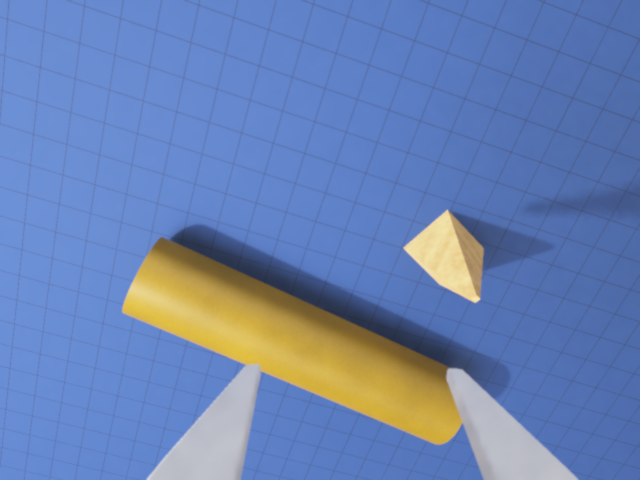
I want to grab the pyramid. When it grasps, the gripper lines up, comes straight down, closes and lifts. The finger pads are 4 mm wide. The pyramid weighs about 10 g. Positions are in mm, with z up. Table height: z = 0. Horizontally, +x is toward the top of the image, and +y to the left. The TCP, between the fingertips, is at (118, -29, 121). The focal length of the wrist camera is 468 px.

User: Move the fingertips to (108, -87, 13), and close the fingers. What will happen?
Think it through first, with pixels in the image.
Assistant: Open fingertips: (407, 248) and (509, 250)
Their height above the table: 13 mm
Way in: clear.
The fingers overlap it by 38 mm from their tips.
They meet a corner or a slope.
That's too steep for friction to hold.
Answer: It slips out as the fingers close.
